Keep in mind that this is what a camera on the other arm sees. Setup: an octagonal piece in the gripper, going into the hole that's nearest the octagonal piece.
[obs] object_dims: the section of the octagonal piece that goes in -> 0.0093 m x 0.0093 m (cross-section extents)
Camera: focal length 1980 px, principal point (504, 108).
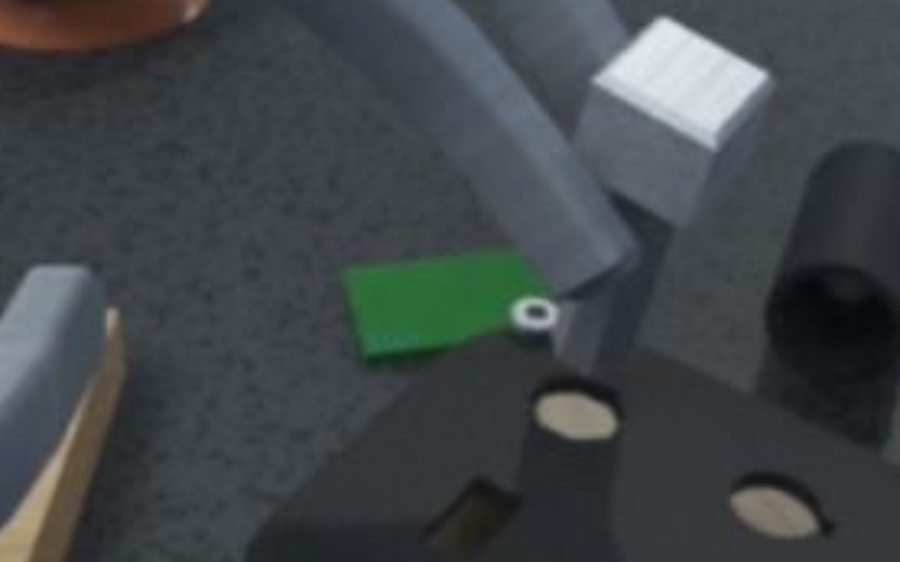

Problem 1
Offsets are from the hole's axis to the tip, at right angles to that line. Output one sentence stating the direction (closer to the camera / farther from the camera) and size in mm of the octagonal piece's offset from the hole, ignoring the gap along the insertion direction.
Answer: The octagonal piece is 5.9 mm farther from the camera.
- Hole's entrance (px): (578, 406)
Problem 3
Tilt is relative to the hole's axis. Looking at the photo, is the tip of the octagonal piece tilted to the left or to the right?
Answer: To the left.
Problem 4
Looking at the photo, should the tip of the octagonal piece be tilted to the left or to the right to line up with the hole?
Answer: To the right.
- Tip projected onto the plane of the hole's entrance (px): (587, 374)
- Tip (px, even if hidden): (592, 348)
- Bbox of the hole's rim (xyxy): [533, 377, 623, 436]
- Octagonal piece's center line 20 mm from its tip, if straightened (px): (625, 202)
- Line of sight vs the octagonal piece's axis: 44°
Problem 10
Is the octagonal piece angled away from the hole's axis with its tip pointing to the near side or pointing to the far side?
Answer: Far side
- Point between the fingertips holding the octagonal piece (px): (647, 243)
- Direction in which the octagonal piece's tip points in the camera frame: [-0.20, 0.74, 0.64]
